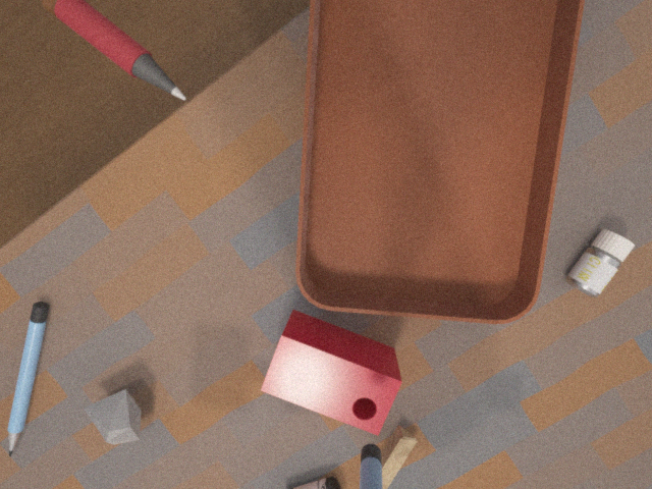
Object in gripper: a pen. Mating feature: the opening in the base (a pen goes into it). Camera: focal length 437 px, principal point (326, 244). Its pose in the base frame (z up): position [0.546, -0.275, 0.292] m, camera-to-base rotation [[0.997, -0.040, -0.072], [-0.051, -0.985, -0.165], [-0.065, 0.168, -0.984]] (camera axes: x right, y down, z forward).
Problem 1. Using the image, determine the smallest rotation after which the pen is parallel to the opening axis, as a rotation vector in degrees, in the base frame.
[4, 2, 0]

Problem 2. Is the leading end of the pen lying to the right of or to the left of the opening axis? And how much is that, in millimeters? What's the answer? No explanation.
right, 2.4 mm

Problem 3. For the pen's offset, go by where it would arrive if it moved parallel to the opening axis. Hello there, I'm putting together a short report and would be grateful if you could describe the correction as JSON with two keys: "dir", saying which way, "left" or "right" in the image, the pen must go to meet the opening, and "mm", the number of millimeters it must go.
{"dir": "left", "mm": 2.4}

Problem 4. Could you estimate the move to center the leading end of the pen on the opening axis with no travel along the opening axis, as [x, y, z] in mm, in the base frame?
[-2.4, 0.1, 0.0]

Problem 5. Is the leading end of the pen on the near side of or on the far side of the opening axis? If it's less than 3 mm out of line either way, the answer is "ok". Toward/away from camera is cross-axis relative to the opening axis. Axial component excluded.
ok

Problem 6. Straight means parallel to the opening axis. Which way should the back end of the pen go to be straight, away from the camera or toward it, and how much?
Away from the camera, 4.1 degrees.

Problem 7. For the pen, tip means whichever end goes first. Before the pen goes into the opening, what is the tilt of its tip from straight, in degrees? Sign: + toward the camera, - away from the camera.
-4.1°

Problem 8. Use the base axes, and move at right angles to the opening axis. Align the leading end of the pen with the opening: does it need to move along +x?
no

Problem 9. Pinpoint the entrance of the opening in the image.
(364, 409)

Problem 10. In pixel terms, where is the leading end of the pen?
(371, 451)

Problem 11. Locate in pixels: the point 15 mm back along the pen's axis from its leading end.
(371, 469)

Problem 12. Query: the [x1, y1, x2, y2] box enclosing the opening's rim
[352, 398, 376, 419]

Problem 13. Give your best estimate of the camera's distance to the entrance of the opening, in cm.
28.0 cm

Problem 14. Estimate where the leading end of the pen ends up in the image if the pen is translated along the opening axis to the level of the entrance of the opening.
(368, 409)

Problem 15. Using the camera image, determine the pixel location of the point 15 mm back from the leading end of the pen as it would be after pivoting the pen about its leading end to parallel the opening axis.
(372, 472)
